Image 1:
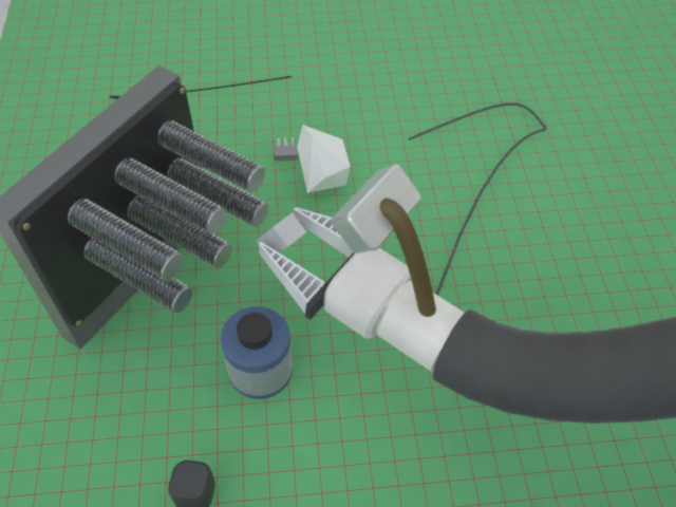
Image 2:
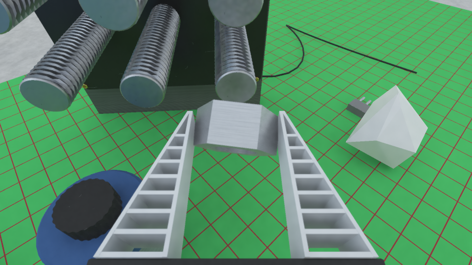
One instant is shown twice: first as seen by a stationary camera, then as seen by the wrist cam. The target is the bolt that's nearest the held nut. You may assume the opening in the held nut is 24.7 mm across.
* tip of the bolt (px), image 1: x=261, y=215
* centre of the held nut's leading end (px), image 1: x=274, y=225
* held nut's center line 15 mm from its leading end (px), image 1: x=285, y=239
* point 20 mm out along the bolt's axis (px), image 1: x=280, y=225
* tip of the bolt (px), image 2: x=236, y=88
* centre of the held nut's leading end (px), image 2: x=238, y=112
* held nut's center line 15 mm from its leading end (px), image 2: x=234, y=140
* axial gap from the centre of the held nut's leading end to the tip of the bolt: 14 mm
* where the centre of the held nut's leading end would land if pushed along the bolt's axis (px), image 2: x=236, y=96
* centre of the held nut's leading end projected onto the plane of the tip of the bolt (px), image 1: x=262, y=218

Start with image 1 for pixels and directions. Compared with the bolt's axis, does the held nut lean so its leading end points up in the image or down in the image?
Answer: up

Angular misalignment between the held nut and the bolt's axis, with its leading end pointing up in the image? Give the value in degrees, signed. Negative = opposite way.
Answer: 25

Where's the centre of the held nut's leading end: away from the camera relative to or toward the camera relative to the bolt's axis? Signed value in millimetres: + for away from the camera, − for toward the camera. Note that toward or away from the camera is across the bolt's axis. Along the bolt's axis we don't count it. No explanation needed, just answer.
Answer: 5

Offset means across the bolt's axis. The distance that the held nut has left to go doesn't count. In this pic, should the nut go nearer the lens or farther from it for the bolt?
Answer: Nearer

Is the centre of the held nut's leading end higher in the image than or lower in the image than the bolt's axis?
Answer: lower

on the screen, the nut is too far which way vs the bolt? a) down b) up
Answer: a

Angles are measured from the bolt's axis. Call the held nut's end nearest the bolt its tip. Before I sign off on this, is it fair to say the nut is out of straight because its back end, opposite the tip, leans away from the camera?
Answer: Yes

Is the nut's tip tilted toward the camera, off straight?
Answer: Yes.
